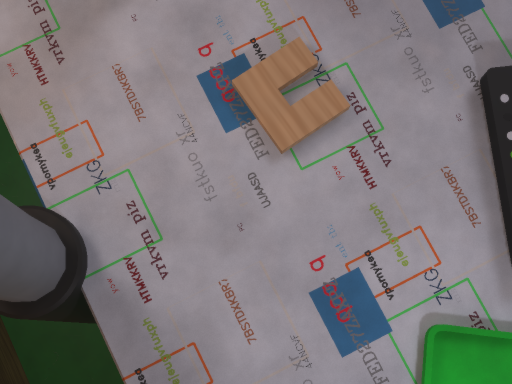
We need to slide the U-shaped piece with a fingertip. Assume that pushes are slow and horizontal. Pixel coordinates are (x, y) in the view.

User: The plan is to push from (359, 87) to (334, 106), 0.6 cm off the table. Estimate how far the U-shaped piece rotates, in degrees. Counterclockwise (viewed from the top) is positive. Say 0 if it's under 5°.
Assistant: -15
